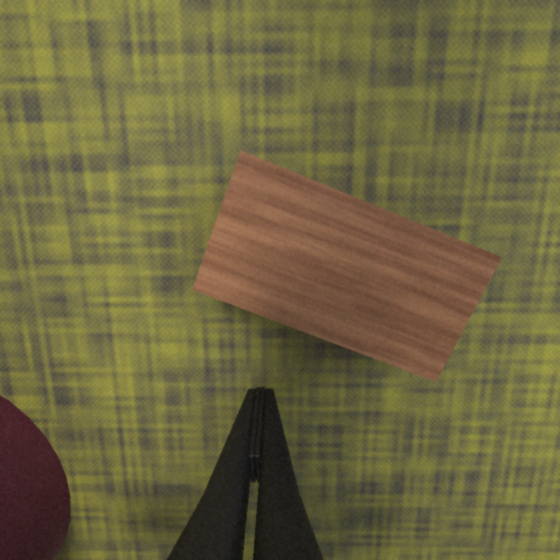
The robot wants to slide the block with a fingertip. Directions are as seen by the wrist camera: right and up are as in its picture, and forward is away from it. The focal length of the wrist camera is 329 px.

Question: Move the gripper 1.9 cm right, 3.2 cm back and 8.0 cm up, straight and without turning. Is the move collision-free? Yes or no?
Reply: No

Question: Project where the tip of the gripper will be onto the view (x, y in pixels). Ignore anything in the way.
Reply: [324, 146]

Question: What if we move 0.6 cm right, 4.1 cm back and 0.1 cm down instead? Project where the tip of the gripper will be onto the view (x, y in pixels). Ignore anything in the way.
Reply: [274, 465]
